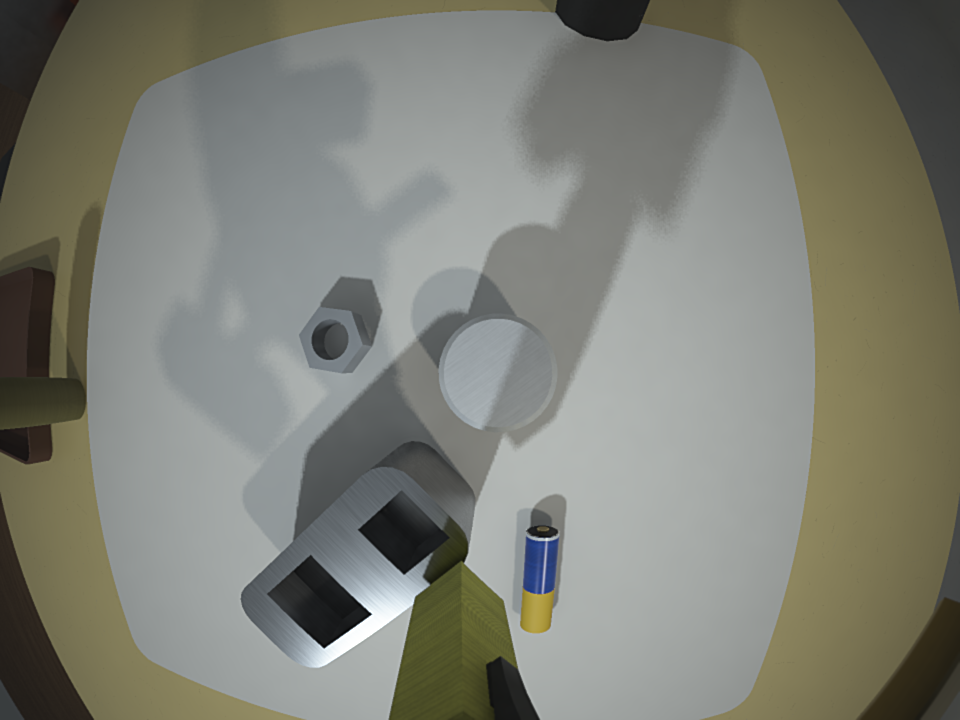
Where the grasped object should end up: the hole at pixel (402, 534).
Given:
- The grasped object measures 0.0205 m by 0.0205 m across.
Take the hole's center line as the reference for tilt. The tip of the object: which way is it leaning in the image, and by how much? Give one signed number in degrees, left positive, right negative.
4°
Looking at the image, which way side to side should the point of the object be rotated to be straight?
Right
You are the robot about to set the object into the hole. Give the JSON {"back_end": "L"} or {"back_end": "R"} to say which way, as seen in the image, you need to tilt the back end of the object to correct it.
{"back_end": "L"}
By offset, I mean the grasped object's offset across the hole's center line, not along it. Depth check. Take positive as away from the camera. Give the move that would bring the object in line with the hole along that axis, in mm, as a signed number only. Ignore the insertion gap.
-15.1
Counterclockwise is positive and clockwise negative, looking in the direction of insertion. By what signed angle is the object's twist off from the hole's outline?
-2°
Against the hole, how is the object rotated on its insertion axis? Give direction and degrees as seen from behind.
Clockwise 2°
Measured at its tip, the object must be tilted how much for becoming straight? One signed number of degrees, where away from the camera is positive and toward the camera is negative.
-4°
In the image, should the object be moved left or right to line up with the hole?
Left
